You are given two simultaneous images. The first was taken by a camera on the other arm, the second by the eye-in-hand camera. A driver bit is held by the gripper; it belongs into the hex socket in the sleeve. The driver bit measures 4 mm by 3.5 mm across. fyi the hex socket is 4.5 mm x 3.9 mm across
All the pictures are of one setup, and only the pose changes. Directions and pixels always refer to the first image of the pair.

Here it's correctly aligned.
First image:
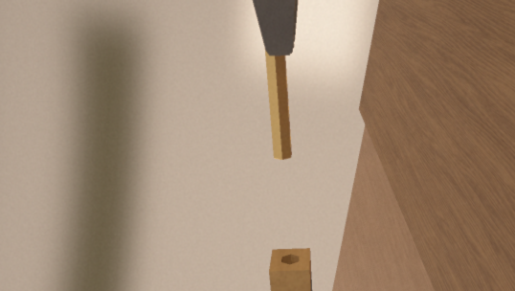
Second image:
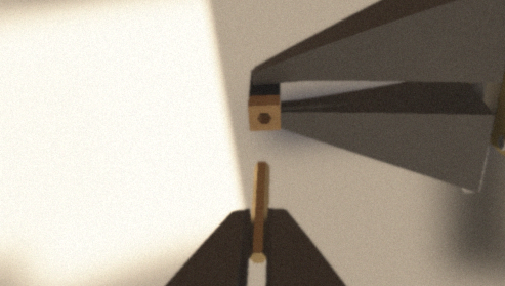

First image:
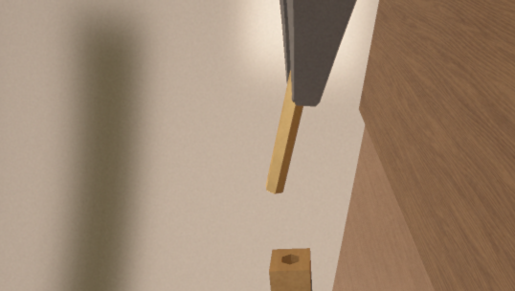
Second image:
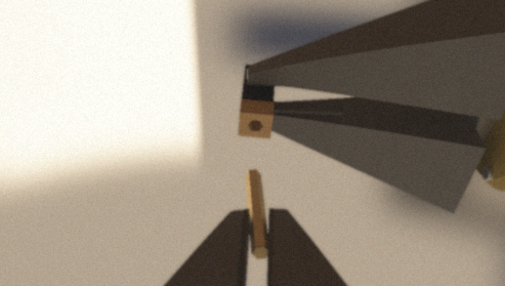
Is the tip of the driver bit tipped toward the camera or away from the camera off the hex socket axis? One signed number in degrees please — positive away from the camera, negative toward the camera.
6.5
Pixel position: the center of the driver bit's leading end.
[274, 189]
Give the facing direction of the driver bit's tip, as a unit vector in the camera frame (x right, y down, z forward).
[-0.25, 0.81, 0.52]
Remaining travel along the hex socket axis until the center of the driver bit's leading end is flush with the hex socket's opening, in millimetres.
17.1 mm

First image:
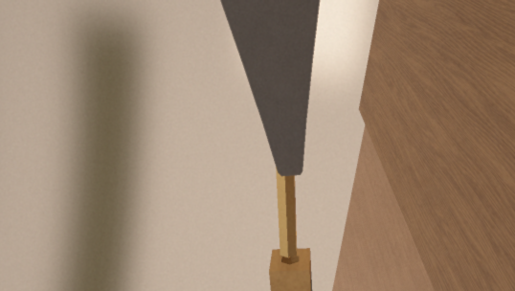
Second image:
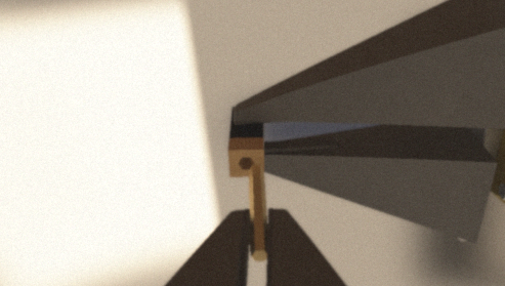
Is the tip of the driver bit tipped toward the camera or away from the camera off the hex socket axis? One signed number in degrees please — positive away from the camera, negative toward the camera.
2.1
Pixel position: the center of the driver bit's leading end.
[288, 253]
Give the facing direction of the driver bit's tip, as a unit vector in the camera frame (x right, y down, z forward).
[-0.01, 0.87, 0.50]
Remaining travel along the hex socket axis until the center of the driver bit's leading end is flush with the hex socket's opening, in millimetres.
3.1 mm
